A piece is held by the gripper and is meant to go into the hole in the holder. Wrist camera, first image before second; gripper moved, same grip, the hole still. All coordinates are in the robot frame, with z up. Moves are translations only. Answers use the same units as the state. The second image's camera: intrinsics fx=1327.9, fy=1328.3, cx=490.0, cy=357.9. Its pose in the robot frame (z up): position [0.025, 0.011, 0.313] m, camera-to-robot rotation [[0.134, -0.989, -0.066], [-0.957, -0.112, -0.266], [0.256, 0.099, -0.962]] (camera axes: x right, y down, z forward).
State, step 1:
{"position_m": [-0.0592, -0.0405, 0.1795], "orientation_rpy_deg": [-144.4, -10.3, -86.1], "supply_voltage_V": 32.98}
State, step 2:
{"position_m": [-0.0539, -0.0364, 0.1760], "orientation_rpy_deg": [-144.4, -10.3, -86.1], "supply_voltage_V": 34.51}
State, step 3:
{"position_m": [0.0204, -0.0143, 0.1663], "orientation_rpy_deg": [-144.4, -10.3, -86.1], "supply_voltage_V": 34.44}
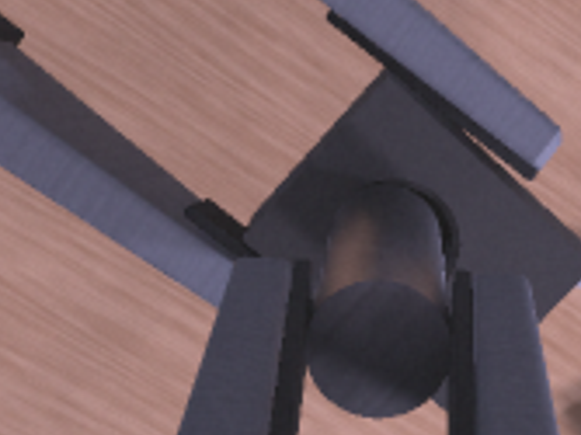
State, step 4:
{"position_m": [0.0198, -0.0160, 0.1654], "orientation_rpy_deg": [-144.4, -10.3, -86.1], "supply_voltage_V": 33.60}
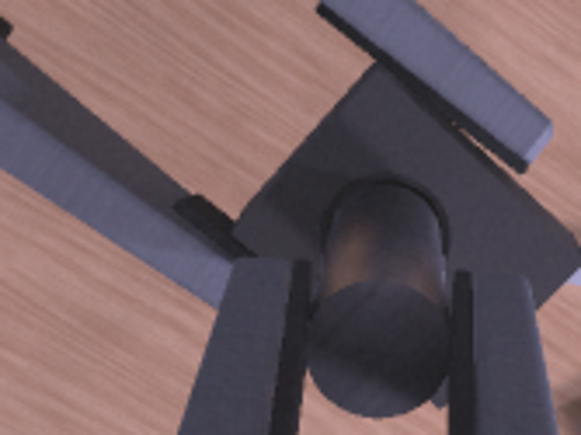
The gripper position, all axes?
[0.0198, -0.0160, 0.1654]

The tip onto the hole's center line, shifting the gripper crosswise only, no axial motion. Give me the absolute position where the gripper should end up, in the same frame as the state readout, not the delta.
[0.0200, -0.0160, 0.1655]

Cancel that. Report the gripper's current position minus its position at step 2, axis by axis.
[0.0737, 0.0204, -0.0106]
